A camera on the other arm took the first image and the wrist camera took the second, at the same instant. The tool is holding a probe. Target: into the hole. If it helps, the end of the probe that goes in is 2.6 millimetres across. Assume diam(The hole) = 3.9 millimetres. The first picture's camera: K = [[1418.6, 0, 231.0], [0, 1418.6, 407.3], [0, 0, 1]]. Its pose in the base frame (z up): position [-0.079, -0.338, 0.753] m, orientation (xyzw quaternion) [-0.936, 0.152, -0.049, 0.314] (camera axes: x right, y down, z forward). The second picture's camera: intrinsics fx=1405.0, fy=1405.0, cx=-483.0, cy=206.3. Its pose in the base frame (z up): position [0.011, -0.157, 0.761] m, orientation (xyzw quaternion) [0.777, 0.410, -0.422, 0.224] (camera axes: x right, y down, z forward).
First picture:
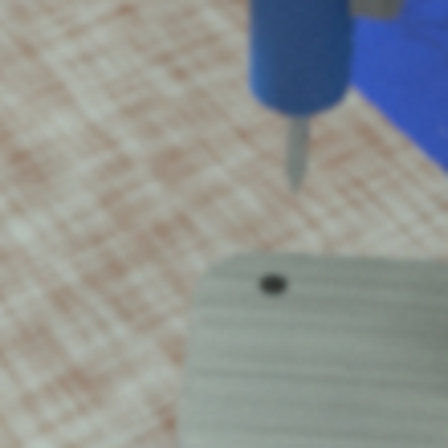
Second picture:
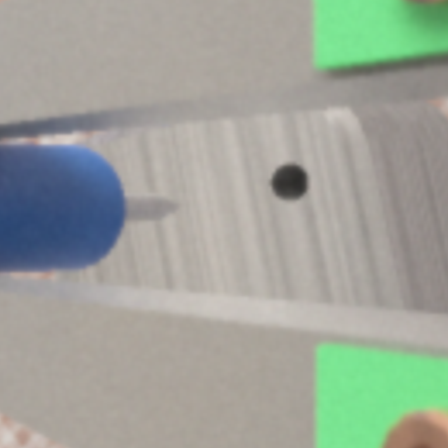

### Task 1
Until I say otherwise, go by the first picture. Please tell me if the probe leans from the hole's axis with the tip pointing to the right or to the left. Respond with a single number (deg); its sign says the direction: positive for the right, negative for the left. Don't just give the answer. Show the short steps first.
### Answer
Tip at (294, 194)
20 mm back along its center line: (300, 61)
If it were straight, that would be at (300, 61)
The difference has a component of 0.0 px to the left
At about 9.16 px/mm, that's 0.0 / 9.16 = 0.0 mm
Its back end leans asin(0.0 / 20) = 0° that way
=> 0
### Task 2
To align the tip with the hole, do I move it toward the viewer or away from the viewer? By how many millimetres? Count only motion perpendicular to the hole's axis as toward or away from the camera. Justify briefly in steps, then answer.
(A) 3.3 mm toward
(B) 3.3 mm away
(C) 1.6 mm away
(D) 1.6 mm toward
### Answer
The first picture: tip at (294, 194), hole at (273, 284)
The second picture: tip at (179, 207), hole at (289, 182)
Let g be the gap along the axis, d the offset away from the first picture's camera, and s the offset to the right in the first picture
s ≈ 2.2 mm
In the first picture it looks 10.9 mm out along the axis: 0.67 g + 0.74 d - 0.01 s = 10.9
In the second picture it looks 9.4 mm out along the axis: 0.47 g - 0.85 d - 0.22 s = 9.4
Solving: g = 18.1 mm, d = -1.6 mm
=> C
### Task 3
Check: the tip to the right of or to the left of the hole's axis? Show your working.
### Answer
Tip at (294, 194), hole at (273, 284)
Gap along the axis ≈ 18.0 mm
Pushed straight in, it lands at (290, 294)
Its miss has a component of 17.0 px to the right
Scale that way ≈ 7.64 px/mm
Offset = 17.0 / 7.64 = 2.2 mm
=> Right
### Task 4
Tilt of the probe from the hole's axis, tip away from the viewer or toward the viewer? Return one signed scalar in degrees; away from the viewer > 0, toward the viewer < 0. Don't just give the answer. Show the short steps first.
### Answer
Tip at (294, 194)
20 mm back along its center line: (300, 61)
If it were straight, that would be at (300, 61)
The difference has a component of 0.0 px away from the viewer
At about 5.95 px/mm, that's 0.0 / 5.95 = 0.0 mm
Its back end leans asin(0.0 / 20) = 0° that way
=> 0
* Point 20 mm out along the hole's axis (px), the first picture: (277, 172)
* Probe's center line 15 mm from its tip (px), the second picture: (83, 207)
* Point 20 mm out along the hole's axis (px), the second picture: (177, 181)
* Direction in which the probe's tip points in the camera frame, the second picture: [0.84, 0.00, 0.54]
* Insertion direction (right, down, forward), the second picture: [0.84, 0.00, 0.54]
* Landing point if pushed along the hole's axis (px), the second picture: (280, 206)
